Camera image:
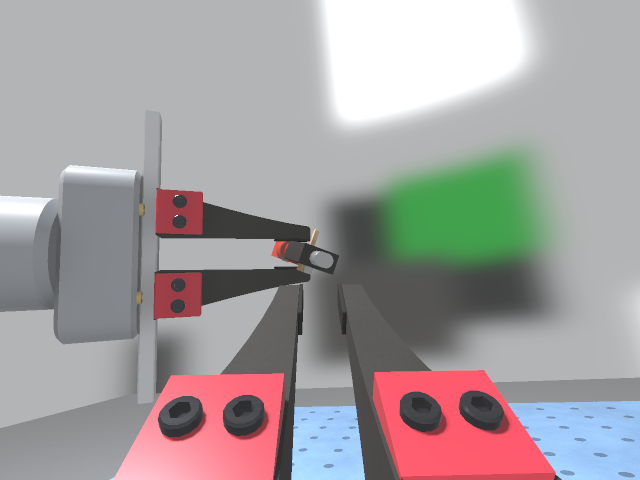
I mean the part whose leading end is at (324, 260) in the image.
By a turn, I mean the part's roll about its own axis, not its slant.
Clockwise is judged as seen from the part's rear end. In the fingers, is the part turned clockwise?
no
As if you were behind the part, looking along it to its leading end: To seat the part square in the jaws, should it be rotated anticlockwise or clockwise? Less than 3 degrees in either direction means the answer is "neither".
clockwise
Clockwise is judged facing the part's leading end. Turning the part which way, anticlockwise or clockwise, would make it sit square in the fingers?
anticlockwise
